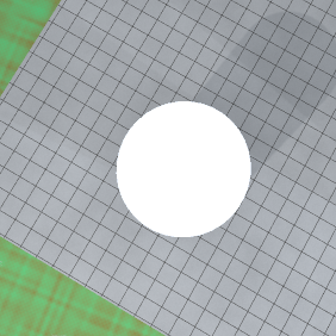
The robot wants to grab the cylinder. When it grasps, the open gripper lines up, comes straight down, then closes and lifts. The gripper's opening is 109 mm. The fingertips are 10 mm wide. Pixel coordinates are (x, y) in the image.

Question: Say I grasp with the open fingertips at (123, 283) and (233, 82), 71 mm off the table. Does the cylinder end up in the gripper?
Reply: Yes
